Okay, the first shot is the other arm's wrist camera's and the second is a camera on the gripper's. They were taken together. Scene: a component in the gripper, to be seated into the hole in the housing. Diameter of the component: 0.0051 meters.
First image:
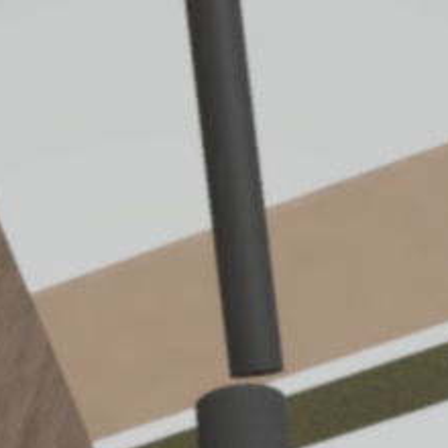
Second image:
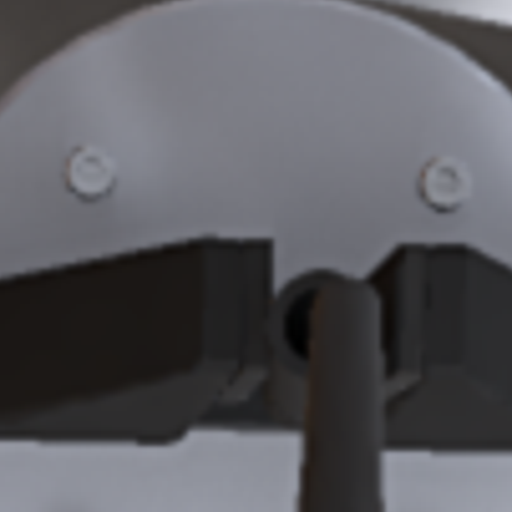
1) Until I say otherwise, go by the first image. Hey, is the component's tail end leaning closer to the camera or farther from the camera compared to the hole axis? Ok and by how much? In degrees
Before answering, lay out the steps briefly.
Tip at (257, 374)
30 mm back along its center line: (217, 43)
If it were straight, that would be at (229, 102)
The difference has a component of 75.4 px closer to the camera
At about 7.46 px/mm, that's 75.4 / 7.46 = 10.1 mm
Its tail end leans asin(10.1 / 30) = 20° that way, so its tip points farther from the camera
So: 20° closer

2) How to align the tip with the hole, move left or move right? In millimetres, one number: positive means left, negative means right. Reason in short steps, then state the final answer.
Tip at (257, 374), hole at (240, 403)
Gap along the axis ≈ 3.1 mm
Pushed straight in, it lands at (260, 404)
Its miss has a component of 19.8 px right
Scale that way ≈ 11.06 px/mm
Offset = 19.8 / 11.06 = 1.8 mm
So: 1.8

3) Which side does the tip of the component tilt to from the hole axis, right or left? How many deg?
1° right

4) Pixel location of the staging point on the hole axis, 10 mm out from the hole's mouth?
(230, 305)

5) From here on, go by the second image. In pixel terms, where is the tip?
(346, 311)

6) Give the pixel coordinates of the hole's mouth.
(321, 325)

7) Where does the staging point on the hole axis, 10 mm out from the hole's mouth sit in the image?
(325, 307)

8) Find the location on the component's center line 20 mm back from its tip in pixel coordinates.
(344, 376)

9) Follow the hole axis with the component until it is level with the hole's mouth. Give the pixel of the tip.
(345, 316)
